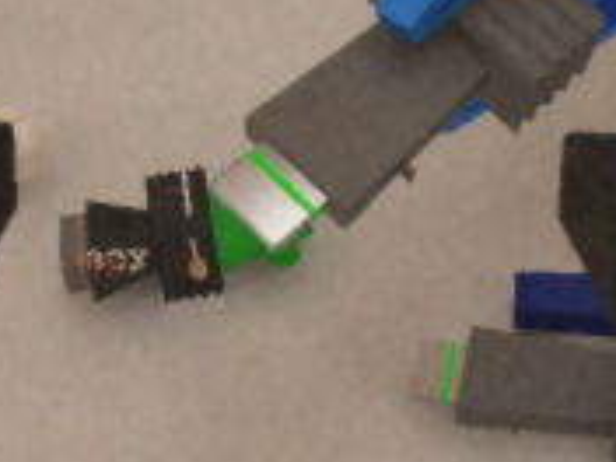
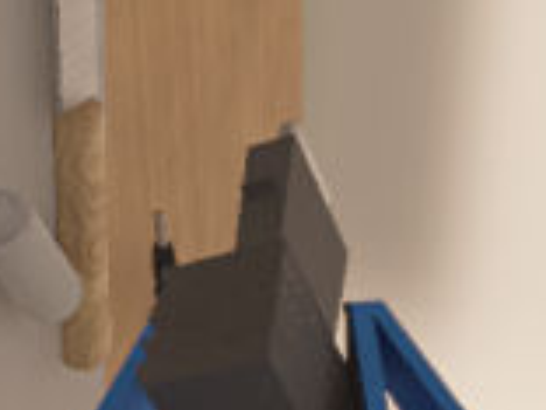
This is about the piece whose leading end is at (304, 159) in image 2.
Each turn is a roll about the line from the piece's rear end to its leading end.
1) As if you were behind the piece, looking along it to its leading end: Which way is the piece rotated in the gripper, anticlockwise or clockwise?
anticlockwise
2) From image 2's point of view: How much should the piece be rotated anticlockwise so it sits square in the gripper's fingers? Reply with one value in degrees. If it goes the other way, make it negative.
-19.4
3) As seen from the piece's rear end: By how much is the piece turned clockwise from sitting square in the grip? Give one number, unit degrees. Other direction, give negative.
-19.4
